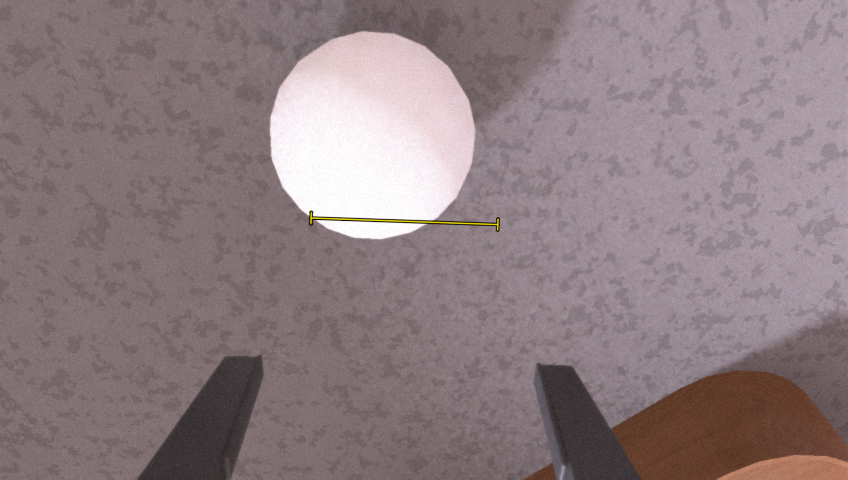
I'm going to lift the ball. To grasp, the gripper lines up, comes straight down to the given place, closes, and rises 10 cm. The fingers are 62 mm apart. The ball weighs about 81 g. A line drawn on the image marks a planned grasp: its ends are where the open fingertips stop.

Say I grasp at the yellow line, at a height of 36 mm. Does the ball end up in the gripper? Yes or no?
No
